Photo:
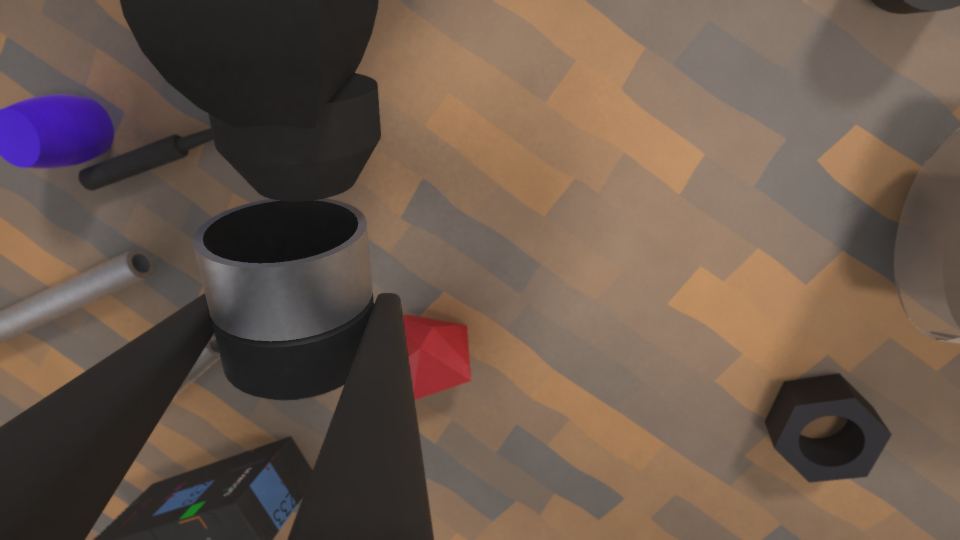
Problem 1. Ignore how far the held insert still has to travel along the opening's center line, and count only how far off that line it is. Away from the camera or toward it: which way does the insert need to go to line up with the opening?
away
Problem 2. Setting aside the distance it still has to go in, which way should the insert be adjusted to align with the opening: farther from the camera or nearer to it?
Farther
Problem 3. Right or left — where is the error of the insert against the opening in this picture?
Right
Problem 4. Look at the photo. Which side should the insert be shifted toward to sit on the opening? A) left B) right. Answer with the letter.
A
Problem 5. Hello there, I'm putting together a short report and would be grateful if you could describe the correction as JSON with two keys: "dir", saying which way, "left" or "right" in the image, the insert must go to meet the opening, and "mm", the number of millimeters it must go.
{"dir": "left", "mm": 4.8}
